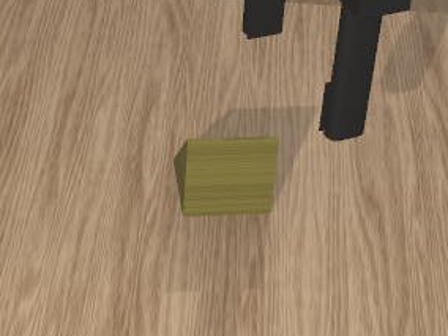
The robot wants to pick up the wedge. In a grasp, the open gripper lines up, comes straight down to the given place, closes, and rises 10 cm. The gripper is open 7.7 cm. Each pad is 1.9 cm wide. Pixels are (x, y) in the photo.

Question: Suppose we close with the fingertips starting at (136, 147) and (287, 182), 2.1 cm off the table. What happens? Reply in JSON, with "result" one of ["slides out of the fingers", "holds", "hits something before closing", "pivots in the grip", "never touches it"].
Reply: {"result": "holds"}
